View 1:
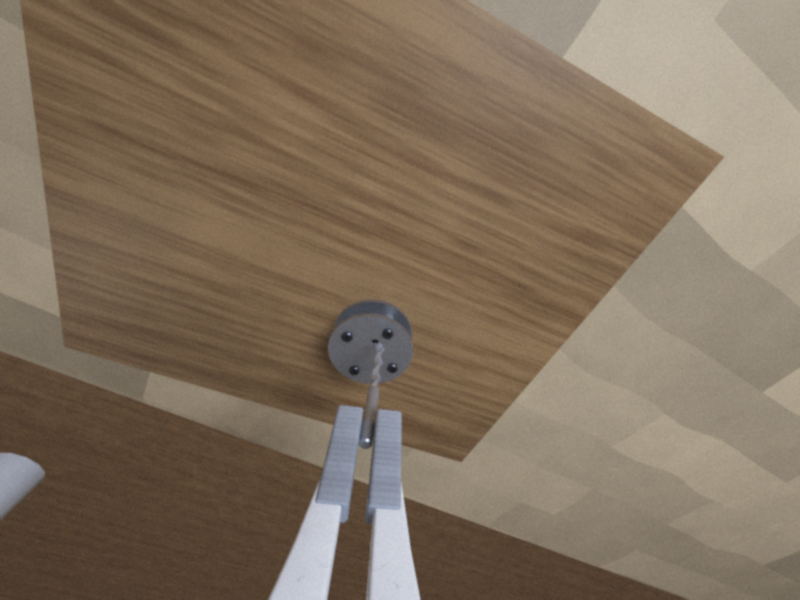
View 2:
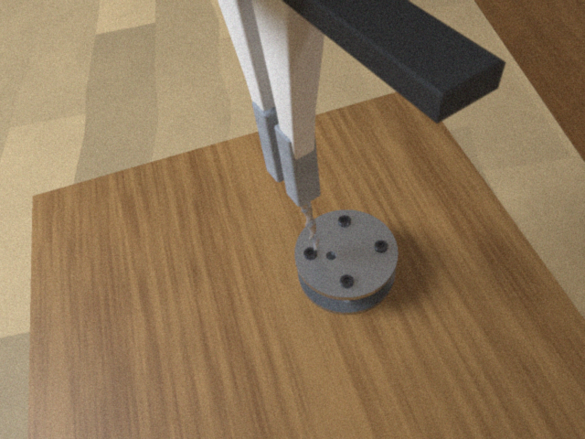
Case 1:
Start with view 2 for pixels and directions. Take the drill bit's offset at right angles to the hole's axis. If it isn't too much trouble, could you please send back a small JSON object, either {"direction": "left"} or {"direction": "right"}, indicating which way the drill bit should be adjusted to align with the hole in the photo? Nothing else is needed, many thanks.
{"direction": "right"}
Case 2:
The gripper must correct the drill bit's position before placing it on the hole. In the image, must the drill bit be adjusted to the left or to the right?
To the right
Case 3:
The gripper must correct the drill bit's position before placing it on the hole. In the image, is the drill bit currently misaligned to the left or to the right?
To the left
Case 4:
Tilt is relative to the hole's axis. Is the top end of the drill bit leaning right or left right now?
Left
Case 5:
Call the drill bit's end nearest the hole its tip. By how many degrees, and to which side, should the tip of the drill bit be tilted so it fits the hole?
4° to the left
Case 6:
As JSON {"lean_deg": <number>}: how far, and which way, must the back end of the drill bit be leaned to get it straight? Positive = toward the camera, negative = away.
{"lean_deg": -4}
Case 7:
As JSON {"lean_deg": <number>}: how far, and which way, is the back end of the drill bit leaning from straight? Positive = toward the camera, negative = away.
{"lean_deg": 4}
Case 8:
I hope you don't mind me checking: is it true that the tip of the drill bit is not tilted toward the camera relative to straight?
Yes
